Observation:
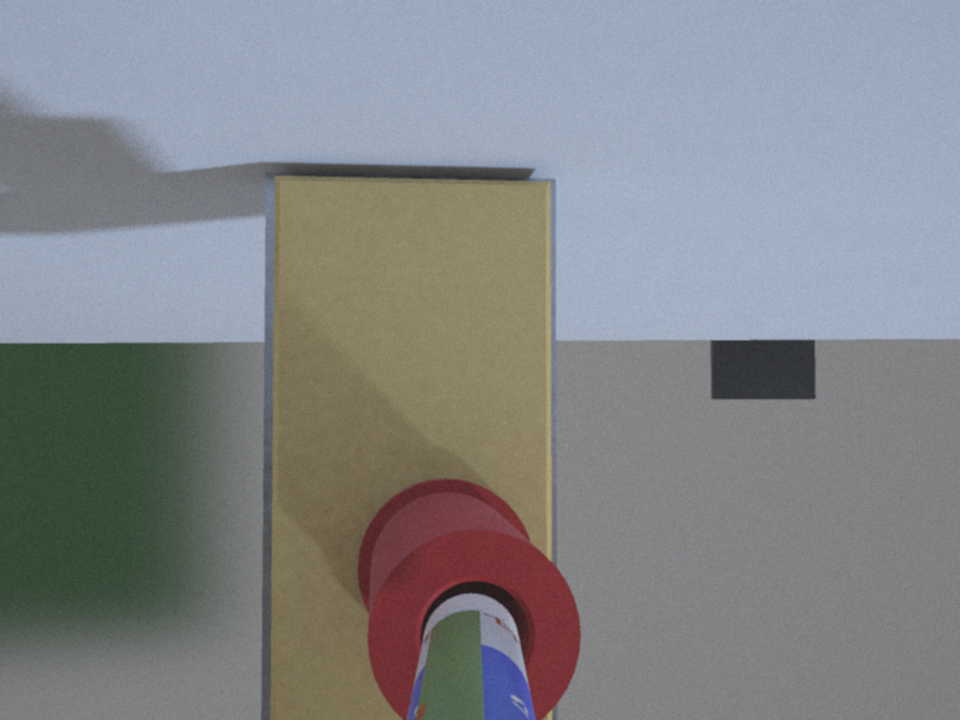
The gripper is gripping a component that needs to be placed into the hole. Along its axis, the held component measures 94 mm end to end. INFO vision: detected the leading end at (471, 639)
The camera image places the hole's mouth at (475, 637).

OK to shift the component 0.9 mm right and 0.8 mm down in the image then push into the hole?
No. Tilt the component's tail end 5.4° right, pivoting on its leading end. Then make that move, and guide it straight in.
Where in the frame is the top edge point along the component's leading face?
(471, 601)
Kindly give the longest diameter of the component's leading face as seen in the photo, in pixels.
76
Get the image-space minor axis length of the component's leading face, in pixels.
74
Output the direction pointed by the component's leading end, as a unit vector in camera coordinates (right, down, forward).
[0.00, 0.04, 1.00]
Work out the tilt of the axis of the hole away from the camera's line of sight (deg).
14.3
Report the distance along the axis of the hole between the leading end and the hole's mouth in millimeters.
Hard to tell from nearly end-on: roughly 2 to 15 mm. A look from the side would settle it.
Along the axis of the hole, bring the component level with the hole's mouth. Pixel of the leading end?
(467, 629)
